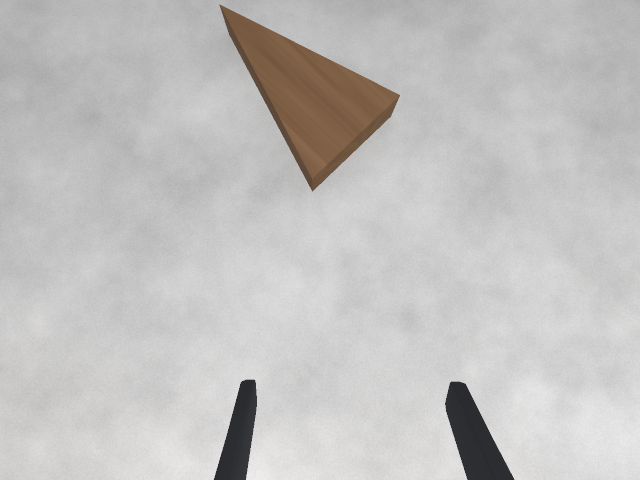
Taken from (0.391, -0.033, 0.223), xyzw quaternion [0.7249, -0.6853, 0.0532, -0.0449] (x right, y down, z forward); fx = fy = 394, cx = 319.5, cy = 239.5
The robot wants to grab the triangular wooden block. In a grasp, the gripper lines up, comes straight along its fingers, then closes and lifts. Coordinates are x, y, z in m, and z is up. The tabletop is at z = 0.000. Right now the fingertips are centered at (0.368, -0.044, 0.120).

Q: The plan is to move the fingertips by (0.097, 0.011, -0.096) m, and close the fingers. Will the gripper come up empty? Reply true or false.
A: true

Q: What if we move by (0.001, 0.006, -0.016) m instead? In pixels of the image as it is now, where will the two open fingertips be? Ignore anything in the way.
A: (243, 373) and (408, 374)

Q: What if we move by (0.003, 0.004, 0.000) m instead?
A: (242, 378) and (432, 380)

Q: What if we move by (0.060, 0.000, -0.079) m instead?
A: (290, 218) and (392, 220)

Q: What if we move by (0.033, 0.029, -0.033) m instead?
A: (192, 265) and (332, 267)

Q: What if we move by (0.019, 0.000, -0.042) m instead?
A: (277, 307) and (409, 309)
